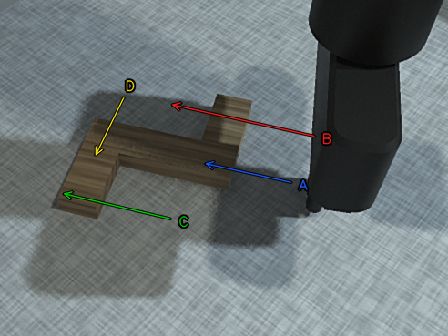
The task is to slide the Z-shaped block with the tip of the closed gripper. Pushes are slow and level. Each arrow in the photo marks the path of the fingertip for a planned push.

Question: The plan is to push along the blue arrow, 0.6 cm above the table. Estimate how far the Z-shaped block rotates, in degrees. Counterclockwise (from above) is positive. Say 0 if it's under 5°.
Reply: 0
